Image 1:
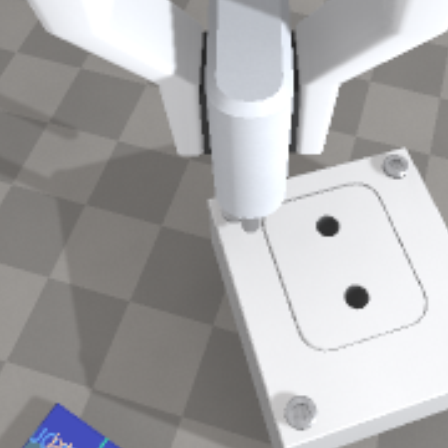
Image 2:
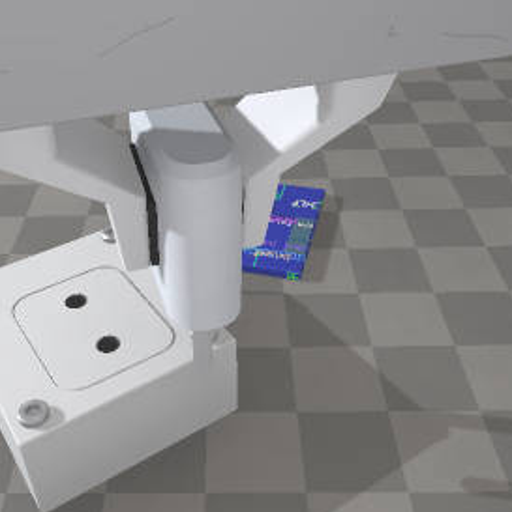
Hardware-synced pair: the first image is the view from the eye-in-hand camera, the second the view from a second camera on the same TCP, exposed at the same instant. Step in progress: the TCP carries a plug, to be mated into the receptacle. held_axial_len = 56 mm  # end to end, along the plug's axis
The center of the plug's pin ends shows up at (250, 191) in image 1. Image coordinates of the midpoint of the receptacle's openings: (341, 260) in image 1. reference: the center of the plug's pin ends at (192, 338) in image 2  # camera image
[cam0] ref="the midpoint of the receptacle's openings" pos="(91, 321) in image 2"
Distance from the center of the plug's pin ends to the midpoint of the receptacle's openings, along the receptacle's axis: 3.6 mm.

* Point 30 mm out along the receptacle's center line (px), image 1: (359, 198)
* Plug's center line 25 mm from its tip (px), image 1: (250, 131)
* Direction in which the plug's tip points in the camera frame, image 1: [-0.02, 0.57, 0.82]
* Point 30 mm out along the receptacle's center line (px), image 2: (72, 223)
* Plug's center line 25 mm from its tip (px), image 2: (187, 254)
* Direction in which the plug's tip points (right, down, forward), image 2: [0.02, 0.79, 0.62]
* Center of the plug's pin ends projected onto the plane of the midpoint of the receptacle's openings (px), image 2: (192, 348)
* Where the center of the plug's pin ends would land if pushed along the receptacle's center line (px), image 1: (250, 198)
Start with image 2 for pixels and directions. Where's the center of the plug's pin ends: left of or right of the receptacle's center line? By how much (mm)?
23 mm right
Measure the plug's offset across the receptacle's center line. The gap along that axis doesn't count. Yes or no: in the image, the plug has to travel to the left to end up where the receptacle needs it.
Yes
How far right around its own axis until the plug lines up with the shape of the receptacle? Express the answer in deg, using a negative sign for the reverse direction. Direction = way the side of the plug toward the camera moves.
16
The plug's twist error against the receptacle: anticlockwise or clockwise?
The twist error is clockwise.
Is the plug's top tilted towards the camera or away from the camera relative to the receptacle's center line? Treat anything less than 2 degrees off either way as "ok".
ok
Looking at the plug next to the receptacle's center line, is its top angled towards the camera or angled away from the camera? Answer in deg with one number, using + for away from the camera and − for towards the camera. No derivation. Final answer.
-1
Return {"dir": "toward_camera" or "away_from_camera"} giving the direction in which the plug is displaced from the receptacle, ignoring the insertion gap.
{"dir": "toward_camera"}
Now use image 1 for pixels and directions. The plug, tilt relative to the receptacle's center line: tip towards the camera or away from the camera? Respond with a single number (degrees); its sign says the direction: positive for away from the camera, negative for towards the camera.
-1
